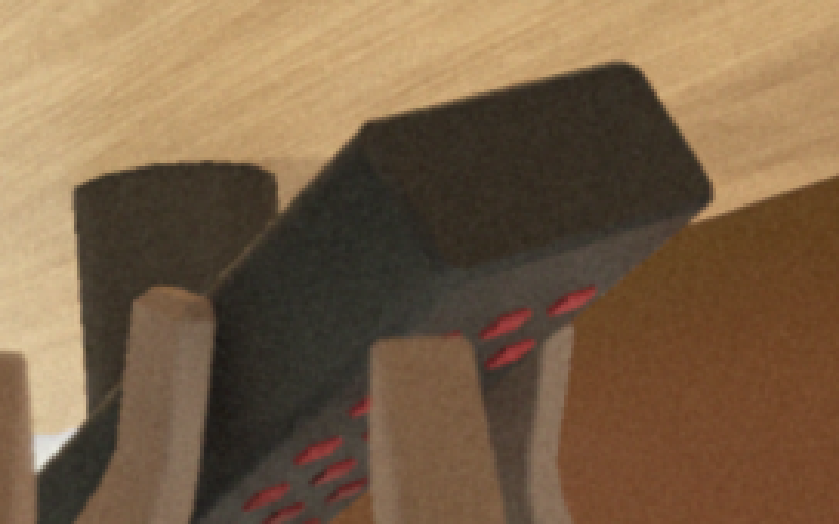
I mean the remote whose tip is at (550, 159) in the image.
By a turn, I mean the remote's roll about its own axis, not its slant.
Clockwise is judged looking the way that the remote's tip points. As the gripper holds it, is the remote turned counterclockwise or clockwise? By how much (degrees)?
Clockwise, 16.0 degrees
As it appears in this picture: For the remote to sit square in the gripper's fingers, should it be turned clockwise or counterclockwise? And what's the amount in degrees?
Clockwise, 16.0 degrees
